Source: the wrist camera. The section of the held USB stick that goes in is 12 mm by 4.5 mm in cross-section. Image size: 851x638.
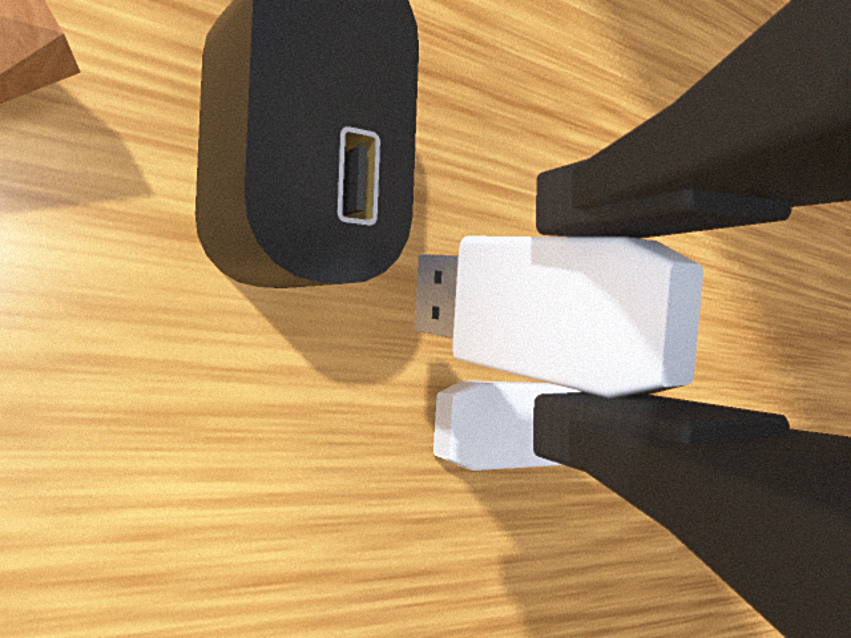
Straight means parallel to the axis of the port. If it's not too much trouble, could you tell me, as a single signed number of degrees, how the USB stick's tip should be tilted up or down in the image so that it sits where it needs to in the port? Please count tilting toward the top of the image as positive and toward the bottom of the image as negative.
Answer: -6°

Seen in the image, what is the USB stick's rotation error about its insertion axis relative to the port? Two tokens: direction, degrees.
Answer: anticlockwise 2

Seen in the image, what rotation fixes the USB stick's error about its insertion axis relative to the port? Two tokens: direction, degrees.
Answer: clockwise 2

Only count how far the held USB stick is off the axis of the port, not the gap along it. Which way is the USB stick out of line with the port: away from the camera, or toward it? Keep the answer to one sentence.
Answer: It is out of line away from the camera.

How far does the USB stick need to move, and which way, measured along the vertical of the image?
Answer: 19.2 mm toward the top
